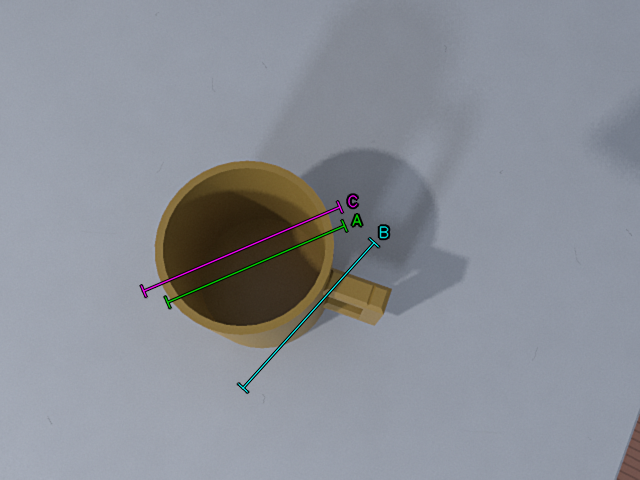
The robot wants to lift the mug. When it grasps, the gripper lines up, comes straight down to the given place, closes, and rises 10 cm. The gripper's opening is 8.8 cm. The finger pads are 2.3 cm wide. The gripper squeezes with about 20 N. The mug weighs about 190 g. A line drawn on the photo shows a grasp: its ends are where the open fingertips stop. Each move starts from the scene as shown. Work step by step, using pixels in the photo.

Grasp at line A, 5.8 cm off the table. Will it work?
Open fingertips: [167, 302] and [344, 225]
Way in: clear.
The fingers overlap it by 2.3 cm from their tips.
Width at the pads: 7.5 cm
Once gripped, the pads press on it head-on.
Weight: about 190 g
Center of mass: [268, 271], 0.3 cm horizontally from the middle of where it's gripped
The pads can hold that.
Answer: Yes.

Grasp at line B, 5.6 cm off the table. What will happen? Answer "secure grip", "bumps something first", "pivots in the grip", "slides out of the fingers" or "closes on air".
Open fingertips: [243, 388] and [374, 242]
Way in: clear.
The fingers overlap it by 2.4 cm from their tips.
Width at the pads: 5.1 cm
Once gripped, the pads press on it head-on.
Weight: about 190 g
Center of mass: [268, 271], 2.9 cm horizontally from the middle of where it's gripped
The pads can hold that.
Answer: secure grip
